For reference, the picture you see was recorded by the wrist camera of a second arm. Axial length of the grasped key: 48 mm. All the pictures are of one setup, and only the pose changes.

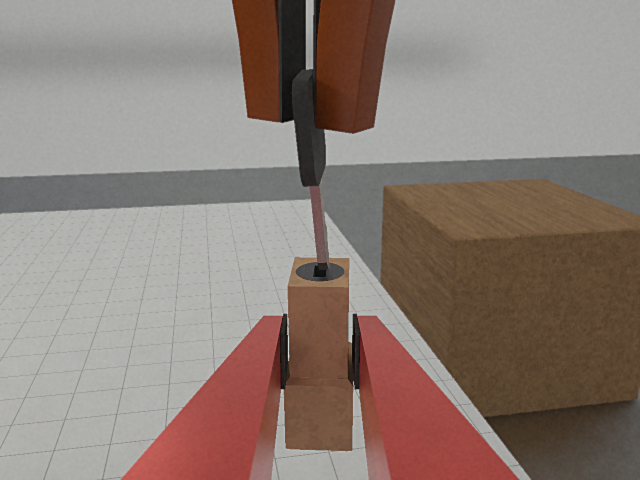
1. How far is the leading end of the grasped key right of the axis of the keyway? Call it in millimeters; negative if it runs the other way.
1.1

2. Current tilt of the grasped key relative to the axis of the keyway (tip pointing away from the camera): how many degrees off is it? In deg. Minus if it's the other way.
3

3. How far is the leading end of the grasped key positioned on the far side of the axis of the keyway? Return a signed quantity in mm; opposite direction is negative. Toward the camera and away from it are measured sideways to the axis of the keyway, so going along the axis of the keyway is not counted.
0.6

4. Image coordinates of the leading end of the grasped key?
(324, 268)

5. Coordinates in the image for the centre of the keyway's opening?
(320, 271)

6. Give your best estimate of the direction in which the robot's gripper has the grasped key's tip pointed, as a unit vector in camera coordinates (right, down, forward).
[0.09, 0.92, 0.39]

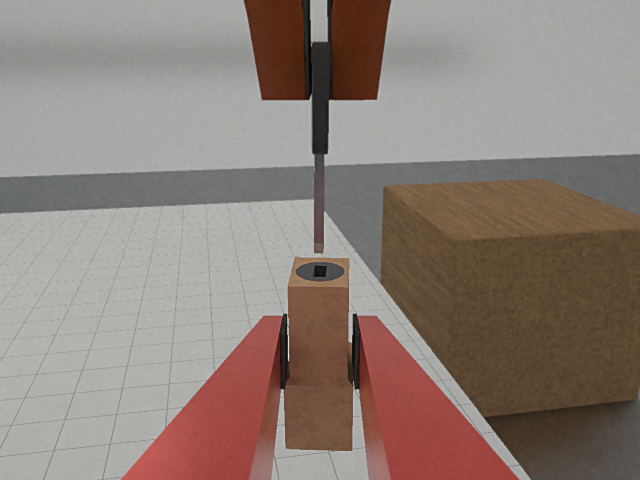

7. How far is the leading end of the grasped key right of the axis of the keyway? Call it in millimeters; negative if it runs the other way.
-0.3

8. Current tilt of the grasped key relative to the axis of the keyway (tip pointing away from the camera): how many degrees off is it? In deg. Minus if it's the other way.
-6

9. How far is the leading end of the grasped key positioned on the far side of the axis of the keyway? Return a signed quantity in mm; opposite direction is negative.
-4.5

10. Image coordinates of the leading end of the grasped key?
(318, 252)

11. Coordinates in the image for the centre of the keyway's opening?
(320, 271)

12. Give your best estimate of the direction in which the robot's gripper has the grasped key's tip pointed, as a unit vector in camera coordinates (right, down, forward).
[-0.01, 0.97, 0.25]

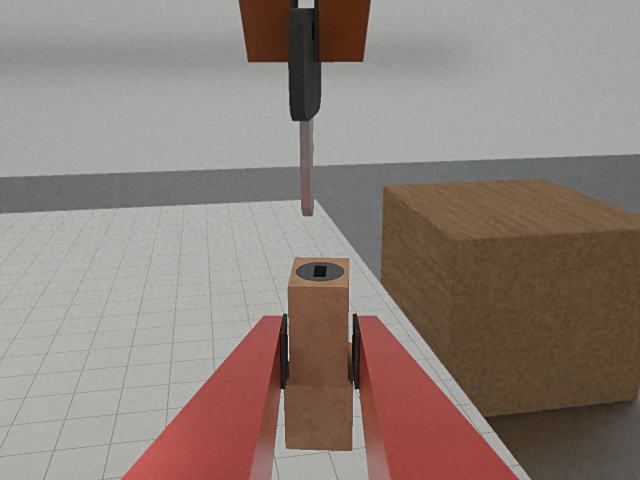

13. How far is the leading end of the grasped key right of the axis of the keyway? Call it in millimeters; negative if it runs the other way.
-2.8

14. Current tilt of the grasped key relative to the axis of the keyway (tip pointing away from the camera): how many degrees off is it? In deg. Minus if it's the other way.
0

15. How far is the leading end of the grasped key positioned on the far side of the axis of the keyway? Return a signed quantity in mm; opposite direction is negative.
2.6

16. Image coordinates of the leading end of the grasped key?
(308, 215)

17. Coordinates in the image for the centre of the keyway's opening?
(320, 271)

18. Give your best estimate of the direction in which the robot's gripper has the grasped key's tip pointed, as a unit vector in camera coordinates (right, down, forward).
[0.01, 0.94, 0.35]

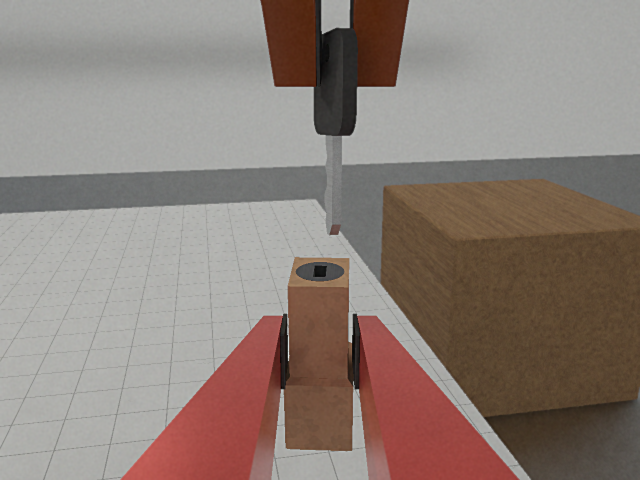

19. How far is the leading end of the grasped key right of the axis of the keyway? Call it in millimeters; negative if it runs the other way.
3.2

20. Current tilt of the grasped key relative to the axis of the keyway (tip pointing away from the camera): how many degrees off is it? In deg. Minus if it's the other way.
-9

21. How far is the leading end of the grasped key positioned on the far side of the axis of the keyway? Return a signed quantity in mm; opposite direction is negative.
1.2

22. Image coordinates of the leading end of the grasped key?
(332, 234)

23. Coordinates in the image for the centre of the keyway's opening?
(320, 271)

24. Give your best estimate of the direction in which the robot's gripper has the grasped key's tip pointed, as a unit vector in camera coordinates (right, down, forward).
[0.00, 0.98, 0.19]

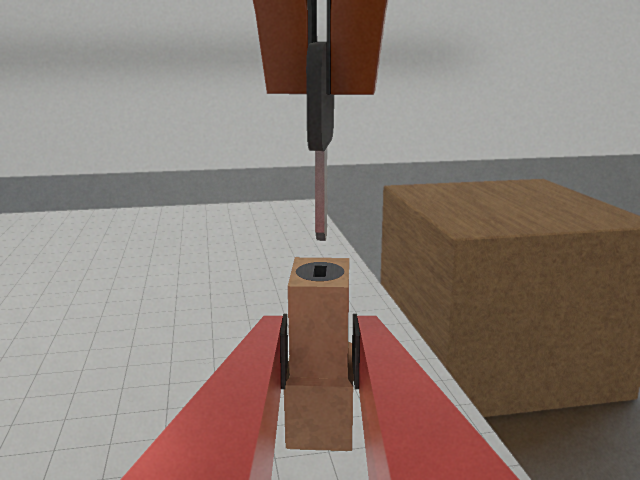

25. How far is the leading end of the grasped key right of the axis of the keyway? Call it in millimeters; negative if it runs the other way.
0.4

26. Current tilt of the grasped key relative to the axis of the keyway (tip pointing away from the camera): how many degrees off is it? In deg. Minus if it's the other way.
-1

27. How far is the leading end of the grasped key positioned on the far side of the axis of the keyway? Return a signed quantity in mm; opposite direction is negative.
5.0

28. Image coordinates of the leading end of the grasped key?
(321, 239)

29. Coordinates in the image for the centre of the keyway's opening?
(320, 271)

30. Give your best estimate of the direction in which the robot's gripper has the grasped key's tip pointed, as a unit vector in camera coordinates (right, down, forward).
[0.00, 0.94, 0.34]

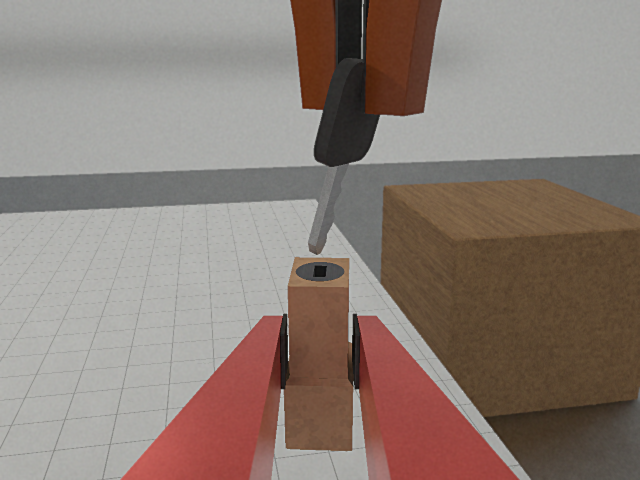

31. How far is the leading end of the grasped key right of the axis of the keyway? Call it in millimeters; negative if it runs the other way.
-1.2

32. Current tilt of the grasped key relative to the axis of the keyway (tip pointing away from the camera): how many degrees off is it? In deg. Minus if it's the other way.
2

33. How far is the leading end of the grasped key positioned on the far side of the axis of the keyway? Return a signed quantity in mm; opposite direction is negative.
1.7

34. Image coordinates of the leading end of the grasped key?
(315, 252)

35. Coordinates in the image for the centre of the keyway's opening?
(320, 271)

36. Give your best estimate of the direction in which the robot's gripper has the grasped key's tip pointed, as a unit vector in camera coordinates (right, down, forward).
[-0.25, 0.90, 0.37]

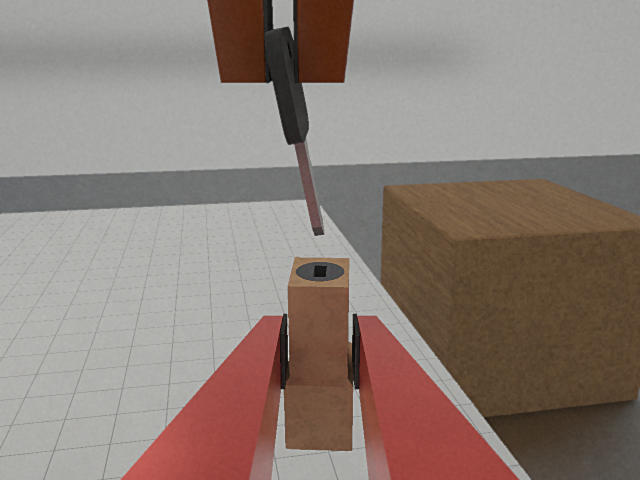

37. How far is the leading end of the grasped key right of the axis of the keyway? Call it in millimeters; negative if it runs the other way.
0.0

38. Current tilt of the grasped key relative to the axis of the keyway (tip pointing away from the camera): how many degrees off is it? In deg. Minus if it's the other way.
1

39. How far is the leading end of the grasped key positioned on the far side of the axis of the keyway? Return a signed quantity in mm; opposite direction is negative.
-1.8

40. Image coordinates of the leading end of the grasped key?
(319, 234)

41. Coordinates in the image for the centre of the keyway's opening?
(320, 271)

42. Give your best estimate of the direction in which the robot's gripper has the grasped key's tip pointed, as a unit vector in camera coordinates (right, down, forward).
[0.19, 0.92, 0.35]

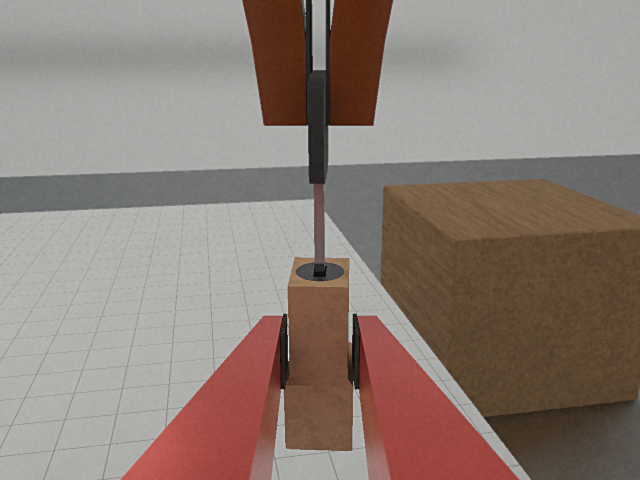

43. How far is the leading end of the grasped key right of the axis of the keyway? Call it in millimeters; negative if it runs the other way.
0.0

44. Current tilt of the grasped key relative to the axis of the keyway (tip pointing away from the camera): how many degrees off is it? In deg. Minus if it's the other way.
0

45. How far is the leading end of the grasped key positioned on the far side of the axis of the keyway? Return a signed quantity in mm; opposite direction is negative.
0.0

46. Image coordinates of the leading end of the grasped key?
(320, 269)

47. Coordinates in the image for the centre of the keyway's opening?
(320, 271)

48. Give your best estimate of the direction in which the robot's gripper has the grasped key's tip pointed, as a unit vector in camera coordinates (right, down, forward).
[0.01, 0.94, 0.35]
